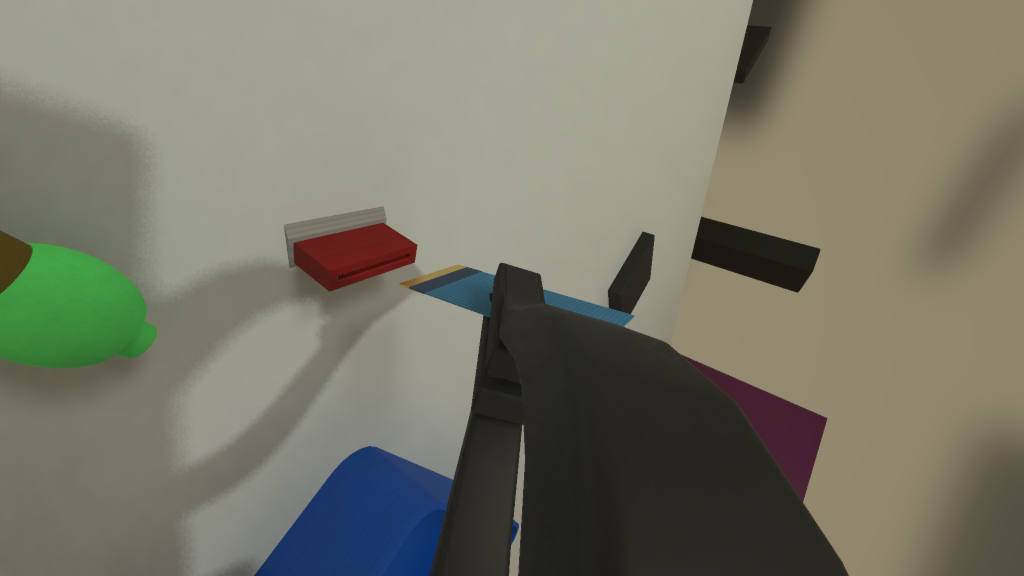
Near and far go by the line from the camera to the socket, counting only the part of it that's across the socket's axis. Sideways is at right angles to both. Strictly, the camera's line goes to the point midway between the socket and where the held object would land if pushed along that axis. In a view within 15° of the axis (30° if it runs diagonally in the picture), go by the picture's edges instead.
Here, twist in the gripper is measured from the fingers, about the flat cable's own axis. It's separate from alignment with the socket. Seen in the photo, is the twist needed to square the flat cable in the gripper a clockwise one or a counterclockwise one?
It's a clockwise twist.

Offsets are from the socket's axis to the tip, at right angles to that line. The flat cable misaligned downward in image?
No

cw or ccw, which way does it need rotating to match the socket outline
ccw

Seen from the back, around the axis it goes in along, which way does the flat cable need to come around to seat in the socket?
Counterclockwise

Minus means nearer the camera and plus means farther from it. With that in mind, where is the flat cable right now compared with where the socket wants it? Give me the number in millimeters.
+8.2 mm

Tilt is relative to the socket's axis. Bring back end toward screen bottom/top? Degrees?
Toward screen bottom, 12°

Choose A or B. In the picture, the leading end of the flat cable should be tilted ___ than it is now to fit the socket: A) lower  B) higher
B

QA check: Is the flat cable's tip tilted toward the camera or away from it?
The tip is tilted 11° away from the camera.
